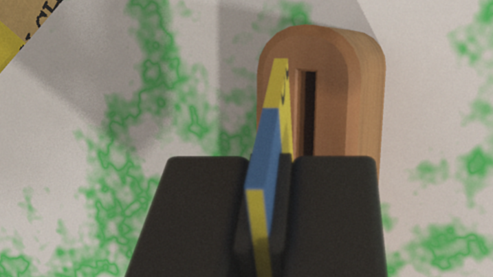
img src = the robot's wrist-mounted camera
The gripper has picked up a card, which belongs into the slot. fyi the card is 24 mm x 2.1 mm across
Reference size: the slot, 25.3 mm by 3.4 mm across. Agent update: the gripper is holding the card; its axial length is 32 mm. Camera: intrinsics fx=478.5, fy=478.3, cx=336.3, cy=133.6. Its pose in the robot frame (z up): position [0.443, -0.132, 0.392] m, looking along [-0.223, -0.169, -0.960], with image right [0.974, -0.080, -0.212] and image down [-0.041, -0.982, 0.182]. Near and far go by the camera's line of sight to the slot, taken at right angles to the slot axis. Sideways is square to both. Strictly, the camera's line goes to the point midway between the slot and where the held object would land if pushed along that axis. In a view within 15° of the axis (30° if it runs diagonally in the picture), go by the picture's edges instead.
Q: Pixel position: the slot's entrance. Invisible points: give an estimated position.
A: [304, 139]

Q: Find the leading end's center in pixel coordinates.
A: [285, 122]

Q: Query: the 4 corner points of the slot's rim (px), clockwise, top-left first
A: [297, 70], [315, 71], [310, 205], [293, 203]

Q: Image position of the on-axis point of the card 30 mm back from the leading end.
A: [265, 255]

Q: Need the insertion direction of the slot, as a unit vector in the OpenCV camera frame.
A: [0.21, -0.18, 0.96]

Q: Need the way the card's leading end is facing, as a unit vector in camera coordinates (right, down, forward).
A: [-0.01, -0.55, 0.84]

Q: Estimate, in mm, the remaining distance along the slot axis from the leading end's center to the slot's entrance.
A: 7 mm

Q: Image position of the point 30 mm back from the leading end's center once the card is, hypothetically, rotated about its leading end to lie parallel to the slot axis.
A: [200, 165]

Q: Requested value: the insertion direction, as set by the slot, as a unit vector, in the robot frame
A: [0.00, 0.00, -1.00]

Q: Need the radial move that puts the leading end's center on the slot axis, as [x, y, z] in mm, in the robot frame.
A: [1.1, -4.3, 0.0]

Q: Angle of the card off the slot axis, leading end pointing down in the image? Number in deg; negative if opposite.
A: -26

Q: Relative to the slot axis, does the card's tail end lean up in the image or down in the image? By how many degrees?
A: Down, 26°

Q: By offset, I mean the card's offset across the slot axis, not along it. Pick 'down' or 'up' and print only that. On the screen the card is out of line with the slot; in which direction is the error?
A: up

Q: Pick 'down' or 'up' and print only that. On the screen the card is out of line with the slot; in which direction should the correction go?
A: down

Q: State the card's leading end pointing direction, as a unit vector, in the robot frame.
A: [-0.18, 0.40, -0.90]

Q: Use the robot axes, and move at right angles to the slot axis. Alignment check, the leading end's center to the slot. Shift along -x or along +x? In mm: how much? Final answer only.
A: +x, 1 mm
